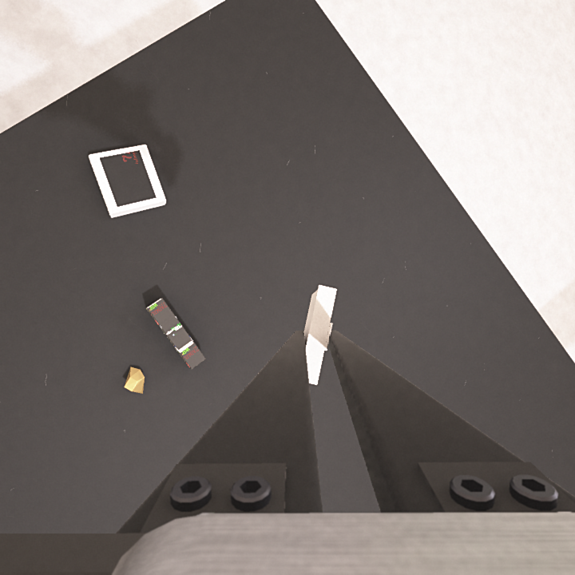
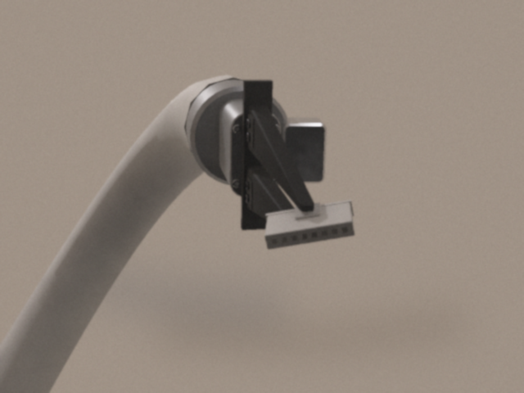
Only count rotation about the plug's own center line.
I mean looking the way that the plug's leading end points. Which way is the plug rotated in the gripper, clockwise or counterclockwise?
clockwise

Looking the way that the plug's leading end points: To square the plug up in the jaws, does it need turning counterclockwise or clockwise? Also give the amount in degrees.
counterclockwise, 13.3 degrees

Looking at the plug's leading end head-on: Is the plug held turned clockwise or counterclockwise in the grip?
counterclockwise

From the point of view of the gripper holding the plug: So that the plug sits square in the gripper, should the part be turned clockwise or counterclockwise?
counterclockwise

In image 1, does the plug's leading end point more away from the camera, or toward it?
away
